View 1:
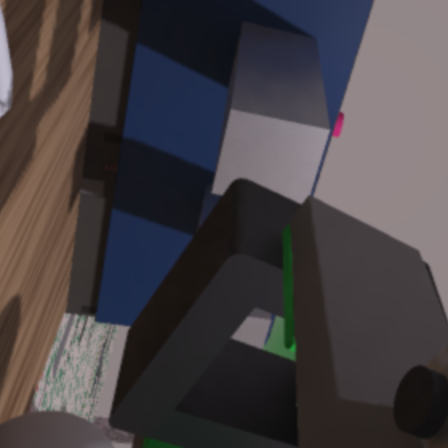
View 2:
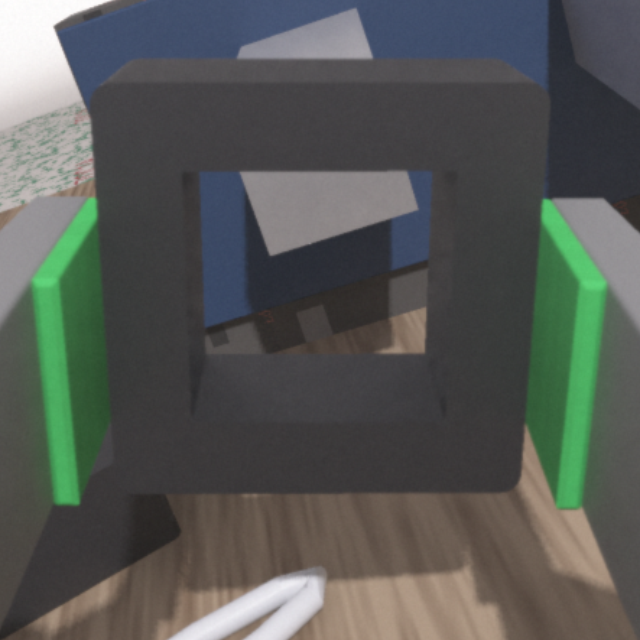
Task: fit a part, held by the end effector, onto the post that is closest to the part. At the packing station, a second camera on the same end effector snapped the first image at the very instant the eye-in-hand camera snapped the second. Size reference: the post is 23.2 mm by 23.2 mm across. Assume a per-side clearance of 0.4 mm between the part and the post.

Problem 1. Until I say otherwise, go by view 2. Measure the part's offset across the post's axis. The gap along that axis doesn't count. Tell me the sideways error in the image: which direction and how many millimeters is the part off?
Left, 1 mm
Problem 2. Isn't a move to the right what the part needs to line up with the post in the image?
Yes
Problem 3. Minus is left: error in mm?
-1 mm
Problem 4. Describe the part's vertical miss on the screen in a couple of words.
Too far up
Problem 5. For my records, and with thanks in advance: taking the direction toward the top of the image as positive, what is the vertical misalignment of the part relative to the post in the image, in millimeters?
+2 mm
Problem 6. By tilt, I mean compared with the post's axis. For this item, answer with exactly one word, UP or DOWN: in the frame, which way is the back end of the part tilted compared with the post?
UP
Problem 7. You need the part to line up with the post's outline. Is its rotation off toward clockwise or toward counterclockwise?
It's off toward clockwise.
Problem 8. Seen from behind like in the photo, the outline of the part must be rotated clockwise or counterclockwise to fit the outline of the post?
counterclockwise
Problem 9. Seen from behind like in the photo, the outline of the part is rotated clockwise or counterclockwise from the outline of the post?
clockwise
